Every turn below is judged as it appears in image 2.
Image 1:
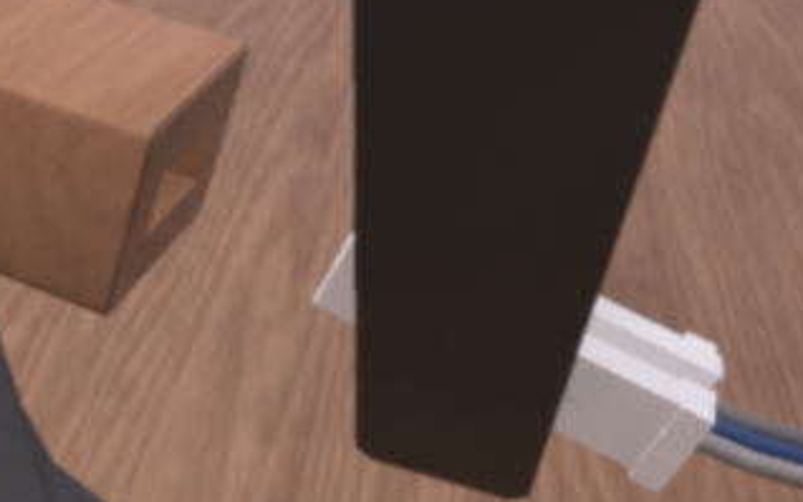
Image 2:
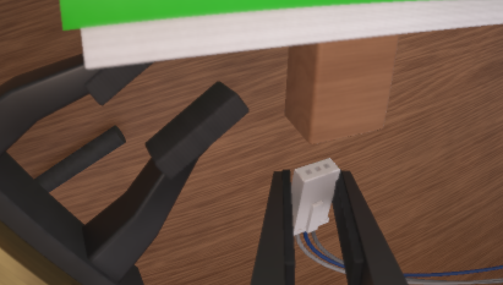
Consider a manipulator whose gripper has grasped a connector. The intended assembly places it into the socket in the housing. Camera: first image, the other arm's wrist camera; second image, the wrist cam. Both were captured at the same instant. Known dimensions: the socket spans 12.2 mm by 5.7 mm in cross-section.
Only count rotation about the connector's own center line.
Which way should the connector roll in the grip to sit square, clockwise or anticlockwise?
Clockwise

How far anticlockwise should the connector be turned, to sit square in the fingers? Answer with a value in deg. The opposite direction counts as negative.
-28
